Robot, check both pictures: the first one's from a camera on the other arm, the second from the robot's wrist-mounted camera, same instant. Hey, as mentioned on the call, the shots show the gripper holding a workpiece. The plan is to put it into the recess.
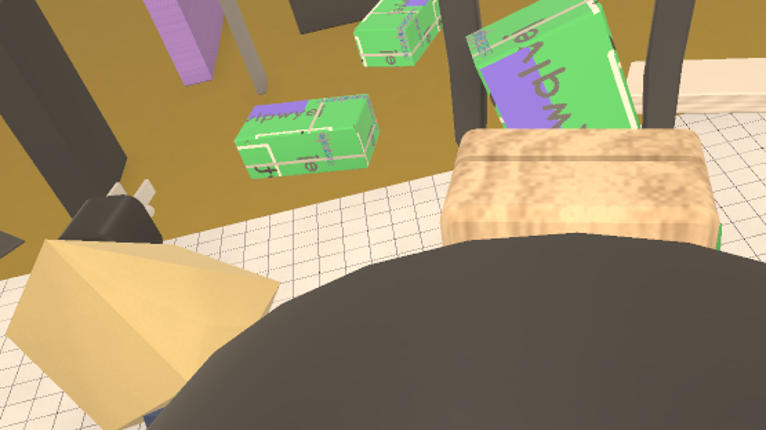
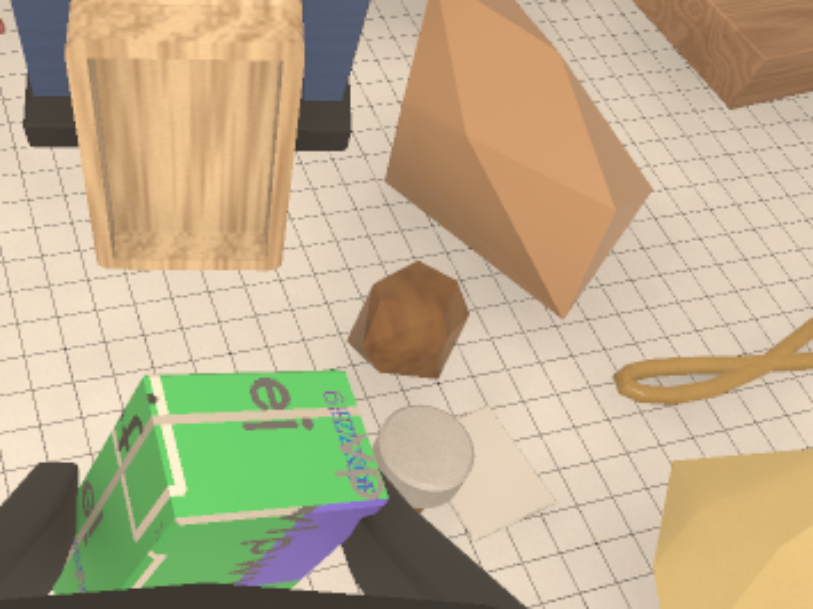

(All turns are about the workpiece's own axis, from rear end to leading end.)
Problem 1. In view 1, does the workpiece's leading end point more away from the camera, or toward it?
toward

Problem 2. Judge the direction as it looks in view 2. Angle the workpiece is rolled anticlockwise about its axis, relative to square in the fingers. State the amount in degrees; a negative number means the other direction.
-20
